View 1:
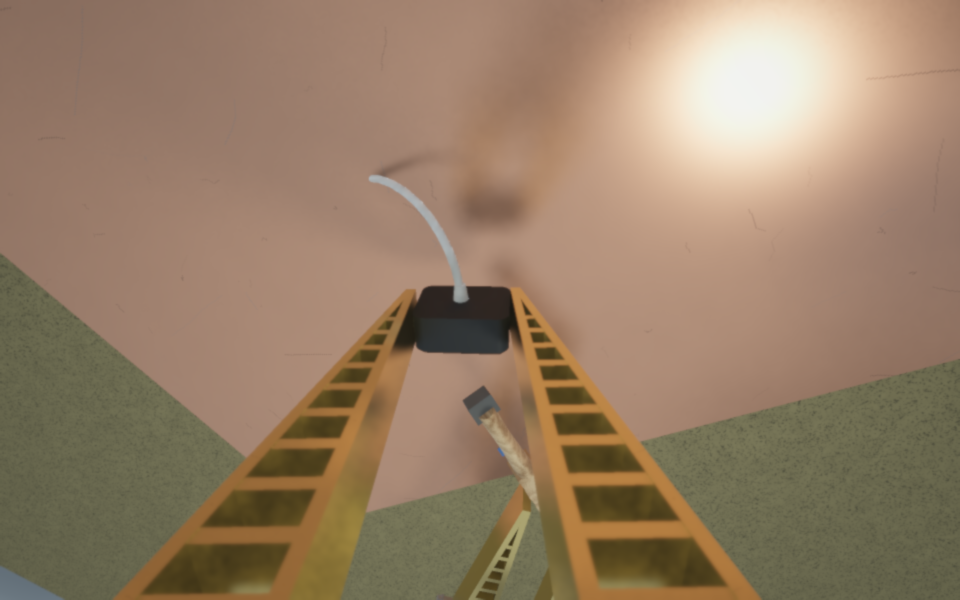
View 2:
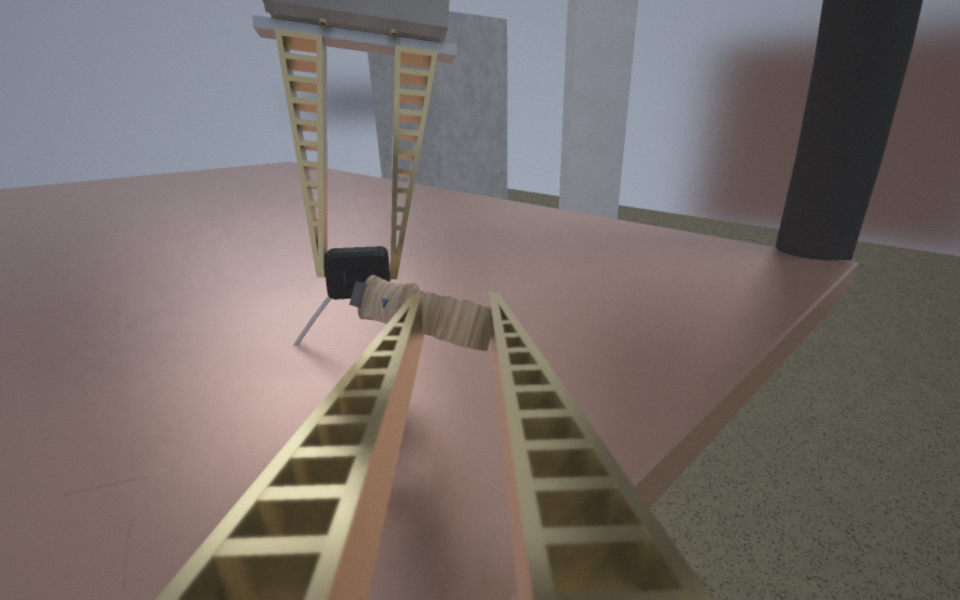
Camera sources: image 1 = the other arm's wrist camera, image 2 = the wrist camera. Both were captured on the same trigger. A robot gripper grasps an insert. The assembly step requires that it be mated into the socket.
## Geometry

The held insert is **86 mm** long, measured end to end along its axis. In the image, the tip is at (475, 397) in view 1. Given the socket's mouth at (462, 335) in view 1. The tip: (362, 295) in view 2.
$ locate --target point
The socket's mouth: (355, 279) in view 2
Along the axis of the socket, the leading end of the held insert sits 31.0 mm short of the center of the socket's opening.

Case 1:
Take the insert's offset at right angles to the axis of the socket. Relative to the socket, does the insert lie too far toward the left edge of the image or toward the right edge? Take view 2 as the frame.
It lies too far toward the right edge.
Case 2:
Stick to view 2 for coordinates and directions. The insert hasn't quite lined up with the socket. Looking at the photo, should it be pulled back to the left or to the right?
It should be pulled back to the left.
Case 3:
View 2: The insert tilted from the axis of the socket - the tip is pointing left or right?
Left
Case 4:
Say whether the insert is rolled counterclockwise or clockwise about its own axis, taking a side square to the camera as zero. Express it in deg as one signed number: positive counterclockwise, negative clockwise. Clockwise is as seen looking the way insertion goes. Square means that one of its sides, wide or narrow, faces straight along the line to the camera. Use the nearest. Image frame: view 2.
-0.2
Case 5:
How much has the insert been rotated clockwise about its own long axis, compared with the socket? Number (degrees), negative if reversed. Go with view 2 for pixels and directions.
24.4
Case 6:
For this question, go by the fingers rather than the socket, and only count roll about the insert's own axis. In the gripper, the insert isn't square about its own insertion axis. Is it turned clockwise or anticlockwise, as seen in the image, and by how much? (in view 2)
clockwise, 22.3°
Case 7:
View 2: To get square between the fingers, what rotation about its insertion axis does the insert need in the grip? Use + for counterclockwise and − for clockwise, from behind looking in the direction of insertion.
22.3°
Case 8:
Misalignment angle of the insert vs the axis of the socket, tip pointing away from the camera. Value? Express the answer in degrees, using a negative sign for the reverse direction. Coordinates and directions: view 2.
13.1
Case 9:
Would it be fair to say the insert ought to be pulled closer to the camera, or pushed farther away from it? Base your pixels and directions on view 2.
pushed
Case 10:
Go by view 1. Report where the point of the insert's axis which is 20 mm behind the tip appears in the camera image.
(499, 431)
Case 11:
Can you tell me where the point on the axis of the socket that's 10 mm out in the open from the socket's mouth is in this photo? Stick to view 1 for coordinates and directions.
(463, 356)
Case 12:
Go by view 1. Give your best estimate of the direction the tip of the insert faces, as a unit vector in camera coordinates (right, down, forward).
[-0.51, -0.81, -0.28]
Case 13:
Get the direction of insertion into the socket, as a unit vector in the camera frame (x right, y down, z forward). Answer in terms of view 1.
[-0.02, -0.89, -0.46]
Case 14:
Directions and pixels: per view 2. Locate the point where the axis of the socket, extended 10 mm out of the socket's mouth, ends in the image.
(355, 284)
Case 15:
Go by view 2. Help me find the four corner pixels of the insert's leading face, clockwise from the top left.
(355, 281), (375, 287), (369, 309), (349, 304)
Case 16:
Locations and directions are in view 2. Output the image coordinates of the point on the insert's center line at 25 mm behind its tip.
(389, 303)
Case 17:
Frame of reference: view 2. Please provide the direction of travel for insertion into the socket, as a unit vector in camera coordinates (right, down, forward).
[-0.21, -0.30, 0.93]
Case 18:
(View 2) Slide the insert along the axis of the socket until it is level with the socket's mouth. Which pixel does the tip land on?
(364, 279)
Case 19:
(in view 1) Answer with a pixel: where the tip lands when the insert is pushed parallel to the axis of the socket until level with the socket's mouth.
(473, 335)
